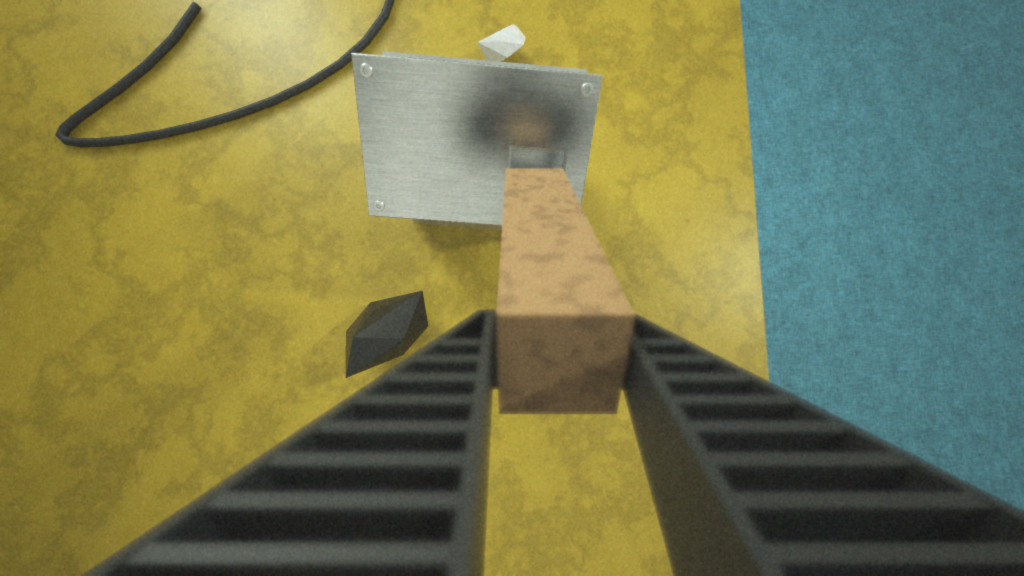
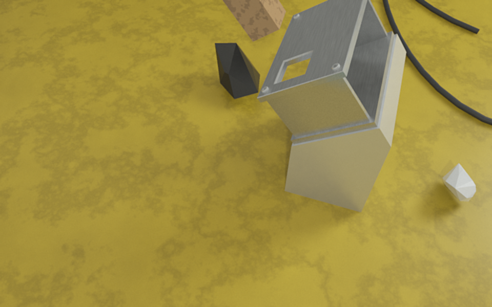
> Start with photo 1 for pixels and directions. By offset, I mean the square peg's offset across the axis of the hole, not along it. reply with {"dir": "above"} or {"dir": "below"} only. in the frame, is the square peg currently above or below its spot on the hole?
{"dir": "above"}
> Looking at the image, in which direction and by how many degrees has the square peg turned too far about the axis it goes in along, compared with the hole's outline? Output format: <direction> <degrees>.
counterclockwise 4.4
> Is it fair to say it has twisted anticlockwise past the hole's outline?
Yes
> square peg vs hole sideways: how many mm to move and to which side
2.6 mm, right
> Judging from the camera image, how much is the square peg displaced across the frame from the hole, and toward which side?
2.6 mm toward the left
